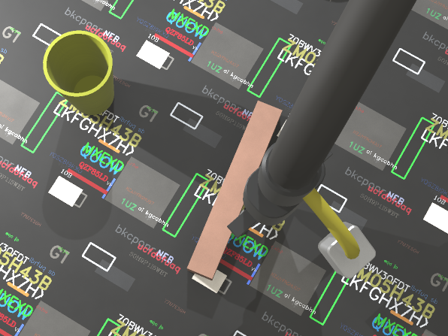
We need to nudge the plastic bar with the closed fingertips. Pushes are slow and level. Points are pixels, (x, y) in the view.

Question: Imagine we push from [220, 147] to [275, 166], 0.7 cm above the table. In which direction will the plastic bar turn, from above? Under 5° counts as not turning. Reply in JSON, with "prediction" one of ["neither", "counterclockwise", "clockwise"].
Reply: {"prediction": "clockwise"}
